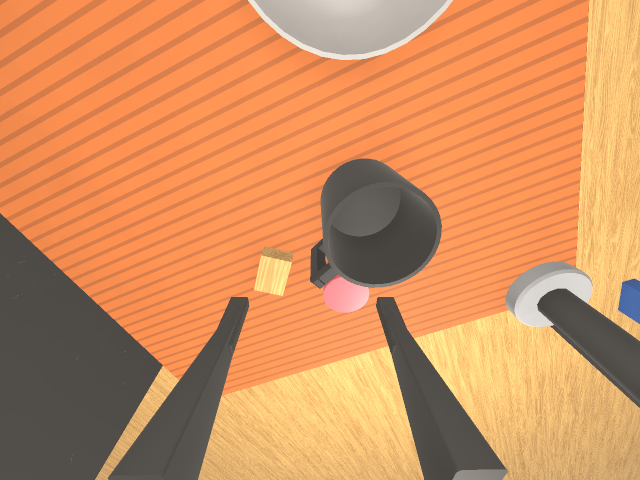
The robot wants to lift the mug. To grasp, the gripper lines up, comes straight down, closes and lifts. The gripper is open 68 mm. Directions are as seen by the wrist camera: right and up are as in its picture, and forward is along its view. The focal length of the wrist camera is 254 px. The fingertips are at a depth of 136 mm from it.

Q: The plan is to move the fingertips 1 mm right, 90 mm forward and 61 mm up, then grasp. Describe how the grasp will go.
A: It's held firmly, and lifts cleanly.

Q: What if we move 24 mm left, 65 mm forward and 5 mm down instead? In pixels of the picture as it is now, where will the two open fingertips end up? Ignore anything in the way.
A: (241, 288) and (327, 288)

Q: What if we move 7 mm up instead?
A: (249, 288) and (377, 288)

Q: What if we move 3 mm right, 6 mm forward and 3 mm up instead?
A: (257, 294) and (379, 294)

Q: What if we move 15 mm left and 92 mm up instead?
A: (219, 128) and (347, 130)

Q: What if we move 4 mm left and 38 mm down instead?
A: (240, 372) and (368, 371)

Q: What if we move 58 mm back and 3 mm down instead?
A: (196, 357) and (417, 356)

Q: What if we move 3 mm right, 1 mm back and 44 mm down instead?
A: (253, 386) and (382, 385)

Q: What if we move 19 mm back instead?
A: (237, 311) and (385, 311)
